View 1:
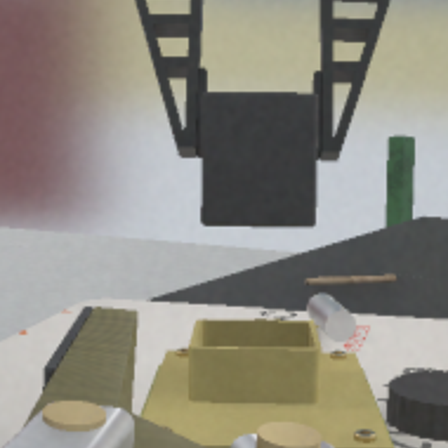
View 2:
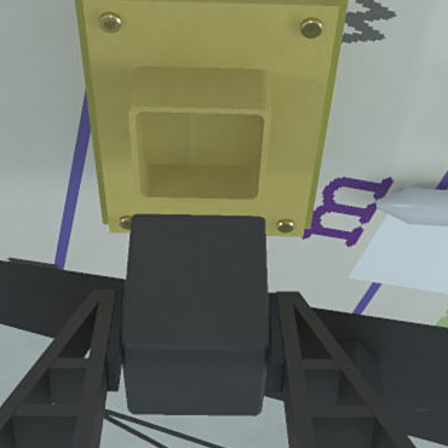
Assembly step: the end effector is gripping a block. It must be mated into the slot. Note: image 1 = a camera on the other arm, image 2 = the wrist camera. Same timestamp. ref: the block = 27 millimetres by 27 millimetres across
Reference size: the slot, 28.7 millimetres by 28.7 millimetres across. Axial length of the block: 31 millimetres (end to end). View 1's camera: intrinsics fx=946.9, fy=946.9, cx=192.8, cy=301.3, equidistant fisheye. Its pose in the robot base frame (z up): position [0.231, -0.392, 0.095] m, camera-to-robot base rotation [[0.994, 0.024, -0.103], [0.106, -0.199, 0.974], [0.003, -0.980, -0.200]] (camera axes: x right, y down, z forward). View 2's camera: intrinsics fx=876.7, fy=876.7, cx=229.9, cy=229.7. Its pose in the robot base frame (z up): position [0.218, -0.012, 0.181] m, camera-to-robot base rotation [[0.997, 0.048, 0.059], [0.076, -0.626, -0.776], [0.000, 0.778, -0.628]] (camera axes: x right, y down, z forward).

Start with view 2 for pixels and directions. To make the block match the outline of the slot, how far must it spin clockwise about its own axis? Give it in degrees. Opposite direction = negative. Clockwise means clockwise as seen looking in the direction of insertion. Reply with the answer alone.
0.0
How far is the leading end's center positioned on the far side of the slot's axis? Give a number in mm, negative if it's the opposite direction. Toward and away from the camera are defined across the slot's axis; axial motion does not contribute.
-0.7
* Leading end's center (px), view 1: (258, 220)
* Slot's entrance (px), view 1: (255, 333)
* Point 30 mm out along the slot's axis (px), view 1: (257, 214)
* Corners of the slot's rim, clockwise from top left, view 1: (201, 320), (308, 321), (315, 348), (194, 346)
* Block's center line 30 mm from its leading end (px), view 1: (259, 98)
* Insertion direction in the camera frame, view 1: [0.00, 0.98, 0.20]
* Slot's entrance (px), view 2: (199, 157)
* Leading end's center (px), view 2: (198, 252)
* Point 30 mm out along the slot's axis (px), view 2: (196, 261)
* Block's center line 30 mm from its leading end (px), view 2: (195, 377)
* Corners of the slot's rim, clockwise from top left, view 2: (134, 111), (265, 114), (257, 199), (140, 197)
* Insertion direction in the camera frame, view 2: [0.00, -0.78, 0.63]
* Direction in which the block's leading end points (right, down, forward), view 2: [0.00, -0.78, 0.63]
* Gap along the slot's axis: 28.3 mm
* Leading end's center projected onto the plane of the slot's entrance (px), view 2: (201, 156)
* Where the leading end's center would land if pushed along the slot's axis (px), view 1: (256, 332)
